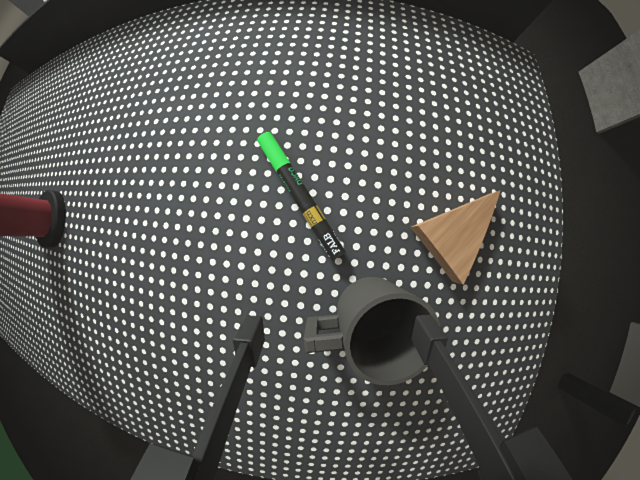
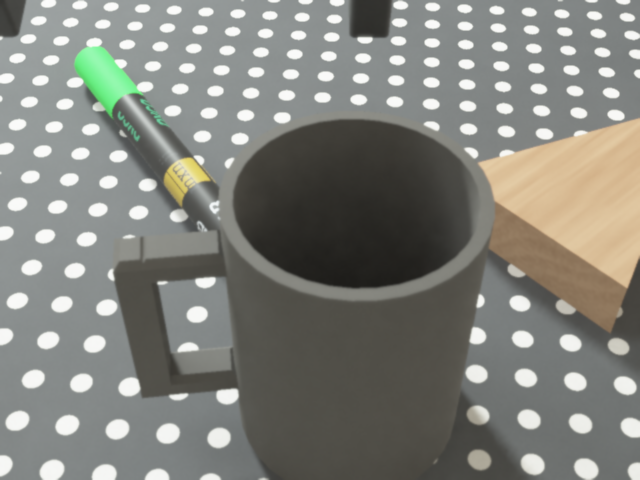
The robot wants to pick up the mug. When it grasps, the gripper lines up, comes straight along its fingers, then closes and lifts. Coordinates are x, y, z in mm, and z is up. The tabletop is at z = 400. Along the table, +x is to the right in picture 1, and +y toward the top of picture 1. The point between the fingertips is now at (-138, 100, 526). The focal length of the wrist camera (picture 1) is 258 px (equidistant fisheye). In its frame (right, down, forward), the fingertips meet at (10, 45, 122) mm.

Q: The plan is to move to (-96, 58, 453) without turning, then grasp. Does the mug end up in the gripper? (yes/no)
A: yes

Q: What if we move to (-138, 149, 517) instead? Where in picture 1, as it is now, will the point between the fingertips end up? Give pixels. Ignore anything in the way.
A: (339, 233)

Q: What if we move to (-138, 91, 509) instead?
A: (337, 337)
